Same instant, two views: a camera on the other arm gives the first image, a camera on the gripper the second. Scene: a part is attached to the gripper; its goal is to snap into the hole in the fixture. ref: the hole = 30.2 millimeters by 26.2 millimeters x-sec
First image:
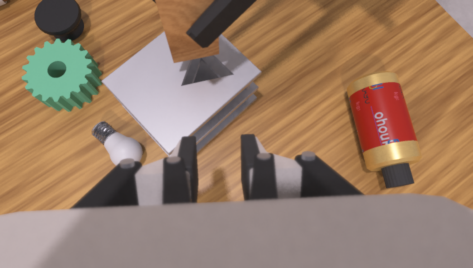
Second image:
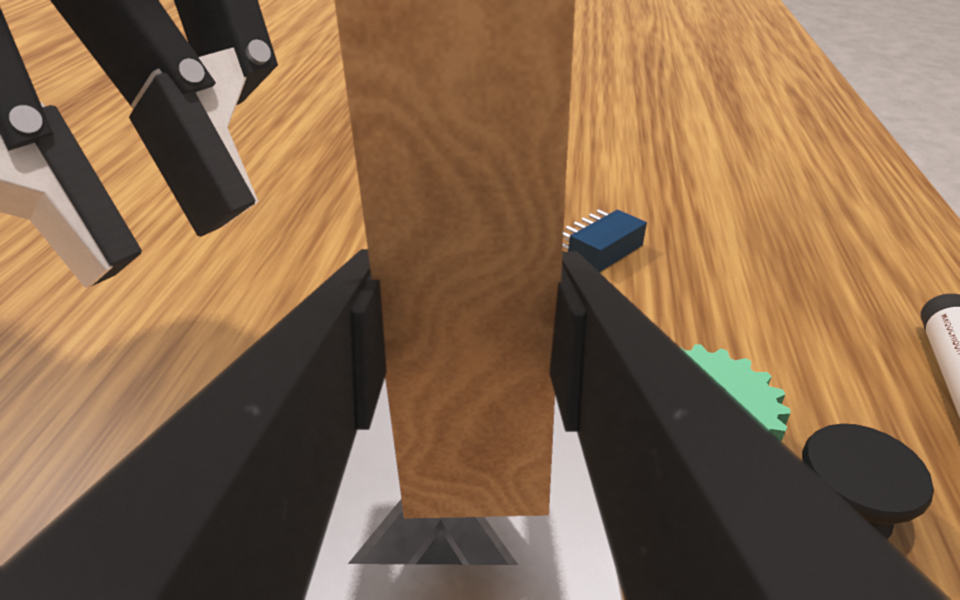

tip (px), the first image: (193, 46)
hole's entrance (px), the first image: (204, 66)
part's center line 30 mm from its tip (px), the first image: (189, 15)
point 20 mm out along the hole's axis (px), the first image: (201, 48)
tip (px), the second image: (476, 483)
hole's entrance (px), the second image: (435, 523)
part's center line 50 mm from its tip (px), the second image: (466, 240)
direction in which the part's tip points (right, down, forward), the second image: [0.02, 0.81, 0.58]
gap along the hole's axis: 12 mm
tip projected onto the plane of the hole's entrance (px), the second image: (475, 525)
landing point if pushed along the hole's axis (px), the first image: (195, 57)
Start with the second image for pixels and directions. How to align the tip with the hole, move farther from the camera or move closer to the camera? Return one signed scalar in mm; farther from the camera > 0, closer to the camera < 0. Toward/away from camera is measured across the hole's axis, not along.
1
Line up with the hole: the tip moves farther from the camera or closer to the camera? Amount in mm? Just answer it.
farther, 1 mm
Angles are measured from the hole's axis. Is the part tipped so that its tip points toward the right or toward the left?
Its tip points toward the right.
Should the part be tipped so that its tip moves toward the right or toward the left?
Its tip should move toward the left.
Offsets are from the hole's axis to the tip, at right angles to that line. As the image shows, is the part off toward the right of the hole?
Yes
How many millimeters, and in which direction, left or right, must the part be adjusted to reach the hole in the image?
7 mm, left
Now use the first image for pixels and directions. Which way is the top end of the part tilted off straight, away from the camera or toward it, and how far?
Toward the camera, 2.0 degrees
